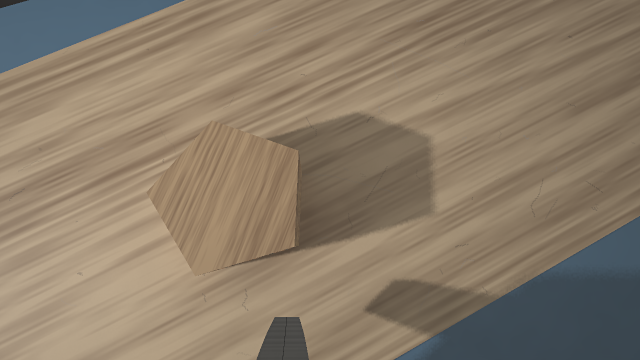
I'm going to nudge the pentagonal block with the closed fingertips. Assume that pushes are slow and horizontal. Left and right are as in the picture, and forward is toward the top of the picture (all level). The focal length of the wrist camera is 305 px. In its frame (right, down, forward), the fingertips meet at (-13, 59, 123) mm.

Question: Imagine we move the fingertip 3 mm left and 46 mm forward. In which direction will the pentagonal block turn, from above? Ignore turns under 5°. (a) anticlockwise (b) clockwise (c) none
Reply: a
